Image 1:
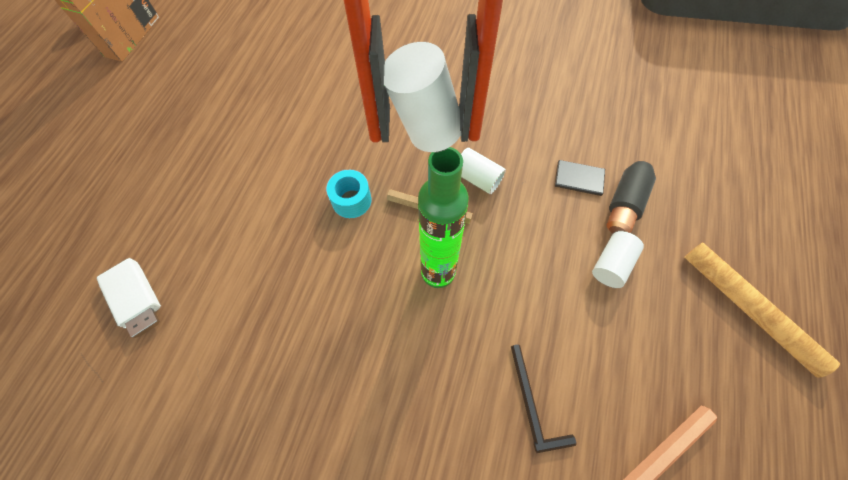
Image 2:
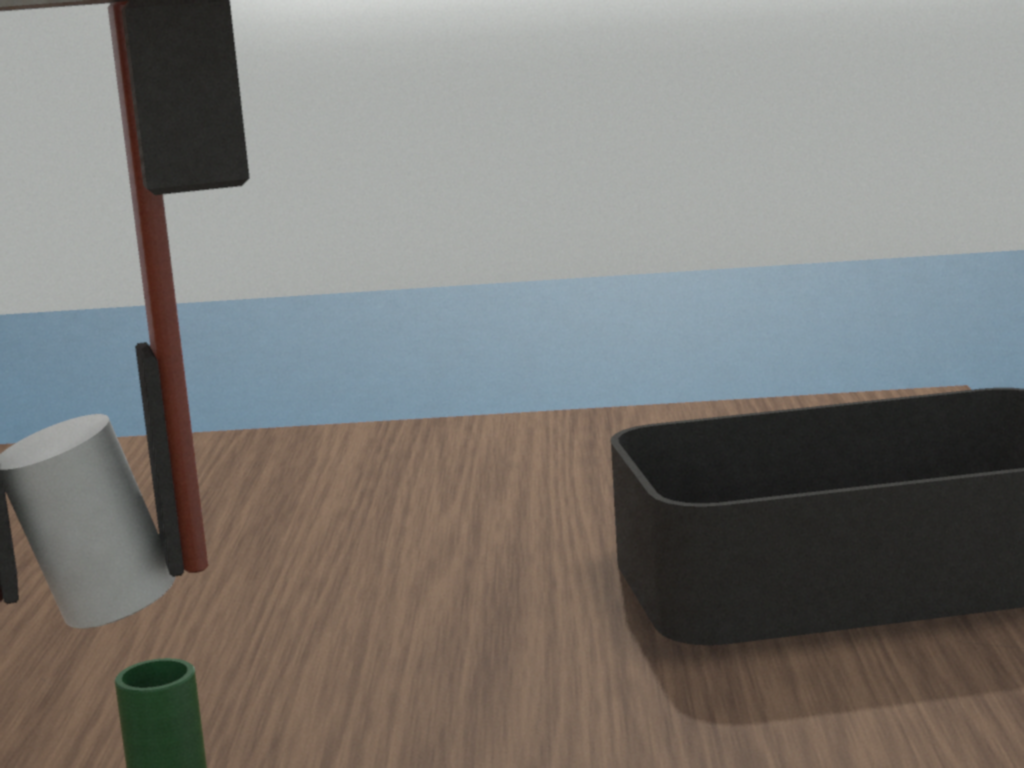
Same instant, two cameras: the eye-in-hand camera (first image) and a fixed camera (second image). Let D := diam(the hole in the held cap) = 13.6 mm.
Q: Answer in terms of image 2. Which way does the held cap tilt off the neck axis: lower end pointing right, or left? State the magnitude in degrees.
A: Right, 15°
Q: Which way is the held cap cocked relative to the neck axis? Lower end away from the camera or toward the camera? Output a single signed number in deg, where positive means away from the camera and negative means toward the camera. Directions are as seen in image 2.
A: 0
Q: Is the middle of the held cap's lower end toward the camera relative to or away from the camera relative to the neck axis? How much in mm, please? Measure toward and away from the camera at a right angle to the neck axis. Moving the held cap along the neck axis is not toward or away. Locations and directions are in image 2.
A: Away, 4 mm
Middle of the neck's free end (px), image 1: (445, 160)
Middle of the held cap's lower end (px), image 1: (436, 129)
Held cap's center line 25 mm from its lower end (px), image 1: (413, 69)
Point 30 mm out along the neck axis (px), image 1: (450, 95)
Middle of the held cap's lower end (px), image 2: (121, 598)
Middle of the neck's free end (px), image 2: (154, 673)
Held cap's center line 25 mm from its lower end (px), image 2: (53, 446)
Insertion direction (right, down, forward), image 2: [0.07, 0.97, 0.25]
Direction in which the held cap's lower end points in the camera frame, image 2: [0.31, 0.90, 0.31]
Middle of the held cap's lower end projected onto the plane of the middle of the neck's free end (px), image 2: (130, 667)
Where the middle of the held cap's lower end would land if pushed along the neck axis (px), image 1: (435, 150)
